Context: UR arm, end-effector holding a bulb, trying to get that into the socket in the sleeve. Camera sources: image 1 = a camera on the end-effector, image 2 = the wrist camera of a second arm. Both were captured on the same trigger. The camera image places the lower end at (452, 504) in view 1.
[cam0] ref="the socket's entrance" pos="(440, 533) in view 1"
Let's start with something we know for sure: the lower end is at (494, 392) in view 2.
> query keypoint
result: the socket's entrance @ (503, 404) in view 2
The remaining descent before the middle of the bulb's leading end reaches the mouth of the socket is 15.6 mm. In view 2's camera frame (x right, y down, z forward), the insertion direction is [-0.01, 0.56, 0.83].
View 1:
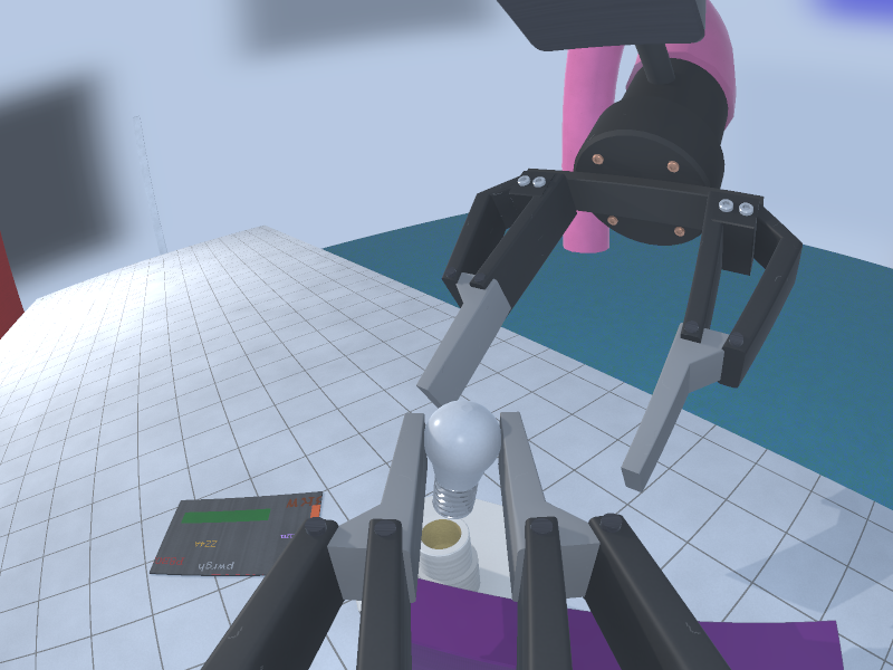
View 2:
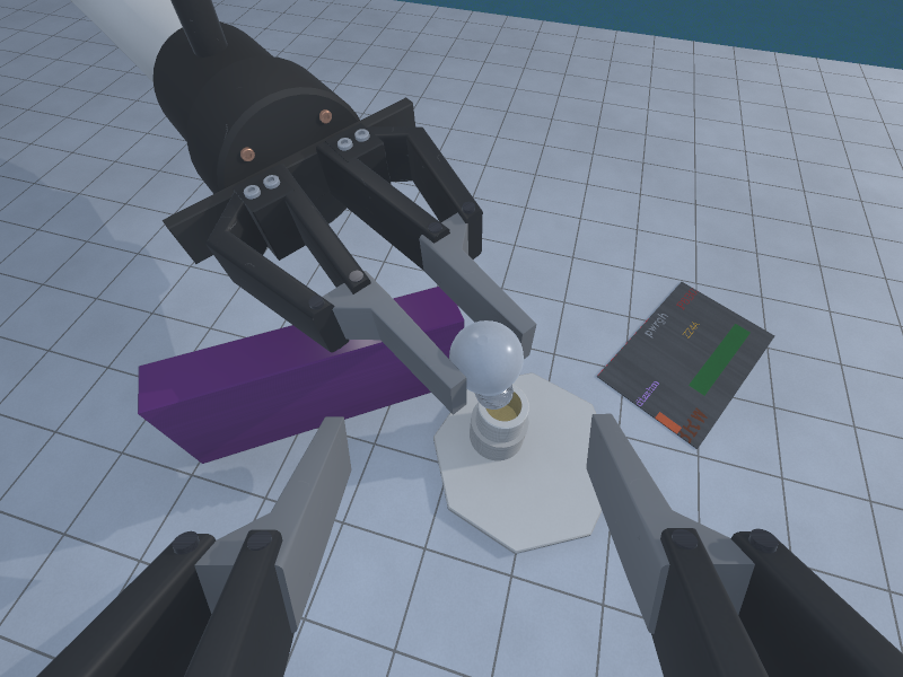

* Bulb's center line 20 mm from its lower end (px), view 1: (459, 460)
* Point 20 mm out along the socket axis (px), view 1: (434, 494)
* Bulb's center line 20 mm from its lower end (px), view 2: (488, 369)
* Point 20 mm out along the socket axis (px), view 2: (509, 379)
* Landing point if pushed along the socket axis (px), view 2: (490, 410)
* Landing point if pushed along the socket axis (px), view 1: (457, 535)
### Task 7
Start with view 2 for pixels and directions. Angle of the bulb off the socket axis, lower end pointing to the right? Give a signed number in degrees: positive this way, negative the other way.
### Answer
9
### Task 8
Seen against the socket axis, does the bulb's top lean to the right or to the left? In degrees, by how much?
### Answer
9° left
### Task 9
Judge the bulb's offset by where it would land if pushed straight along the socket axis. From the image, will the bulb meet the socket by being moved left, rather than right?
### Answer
No
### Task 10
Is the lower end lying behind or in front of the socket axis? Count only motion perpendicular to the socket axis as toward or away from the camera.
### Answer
In front
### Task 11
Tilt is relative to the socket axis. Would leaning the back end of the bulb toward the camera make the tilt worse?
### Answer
Yes
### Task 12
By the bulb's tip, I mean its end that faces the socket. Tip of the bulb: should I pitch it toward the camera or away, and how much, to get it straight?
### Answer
Toward, 8°
